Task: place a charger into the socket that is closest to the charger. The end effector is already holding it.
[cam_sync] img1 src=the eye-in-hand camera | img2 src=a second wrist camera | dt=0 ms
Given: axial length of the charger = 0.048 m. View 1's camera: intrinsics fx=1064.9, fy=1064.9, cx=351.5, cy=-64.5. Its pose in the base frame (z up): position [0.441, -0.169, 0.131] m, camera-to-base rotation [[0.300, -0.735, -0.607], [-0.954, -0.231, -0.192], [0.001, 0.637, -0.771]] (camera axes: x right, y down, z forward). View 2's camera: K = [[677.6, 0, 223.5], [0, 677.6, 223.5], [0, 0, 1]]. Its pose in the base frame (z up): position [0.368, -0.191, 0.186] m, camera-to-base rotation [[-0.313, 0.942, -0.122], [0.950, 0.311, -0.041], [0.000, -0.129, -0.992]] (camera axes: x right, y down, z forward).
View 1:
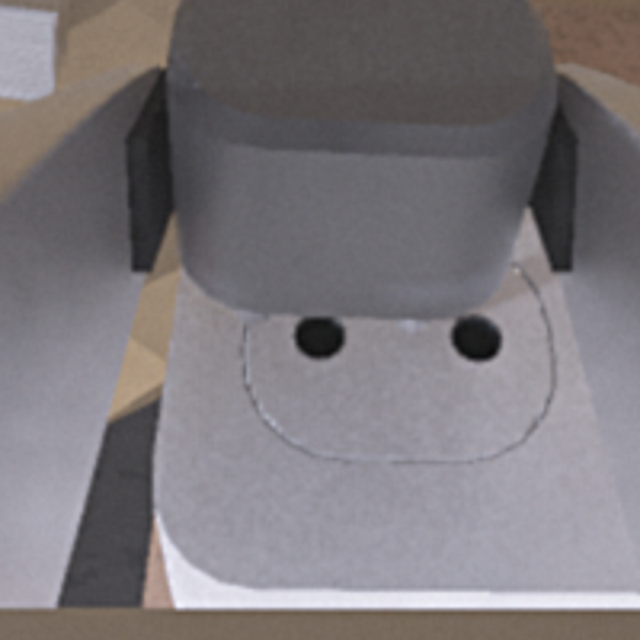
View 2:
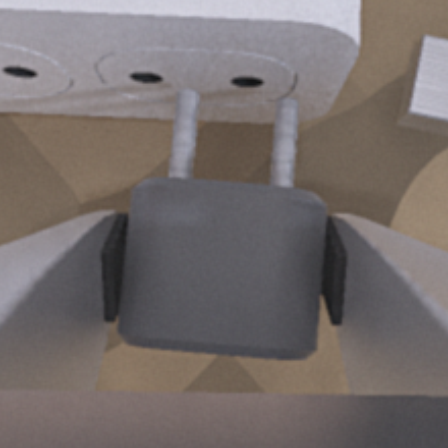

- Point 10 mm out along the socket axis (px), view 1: (403, 290)
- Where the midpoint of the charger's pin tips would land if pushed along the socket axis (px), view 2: (238, 84)
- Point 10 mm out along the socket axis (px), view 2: (194, 131)
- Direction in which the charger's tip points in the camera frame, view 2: [0.09, -0.99, 0.13]
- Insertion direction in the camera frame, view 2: [0.05, -0.99, 0.13]
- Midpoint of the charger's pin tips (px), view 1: (333, 314)
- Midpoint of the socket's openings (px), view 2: (196, 80)
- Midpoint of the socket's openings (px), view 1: (398, 336)
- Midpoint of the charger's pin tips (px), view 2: (238, 95)
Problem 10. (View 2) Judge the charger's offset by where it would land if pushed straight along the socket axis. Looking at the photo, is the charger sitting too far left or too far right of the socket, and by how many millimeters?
Too far right, 8.0 mm
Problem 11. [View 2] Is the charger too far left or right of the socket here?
right
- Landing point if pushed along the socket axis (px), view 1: (332, 324)
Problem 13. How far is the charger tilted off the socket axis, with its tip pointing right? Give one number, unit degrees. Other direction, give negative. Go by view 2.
+2
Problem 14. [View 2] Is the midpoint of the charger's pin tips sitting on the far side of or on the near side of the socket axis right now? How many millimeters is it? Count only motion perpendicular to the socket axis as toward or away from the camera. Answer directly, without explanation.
Far side, 1.3 mm
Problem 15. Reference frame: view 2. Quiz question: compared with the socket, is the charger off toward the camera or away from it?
Away from it
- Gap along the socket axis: 2.2 mm
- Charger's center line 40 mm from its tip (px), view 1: (358, 89)
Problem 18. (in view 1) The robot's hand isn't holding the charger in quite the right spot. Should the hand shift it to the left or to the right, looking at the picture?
It should shift it to the right.
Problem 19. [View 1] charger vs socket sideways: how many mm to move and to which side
8.1 mm, right
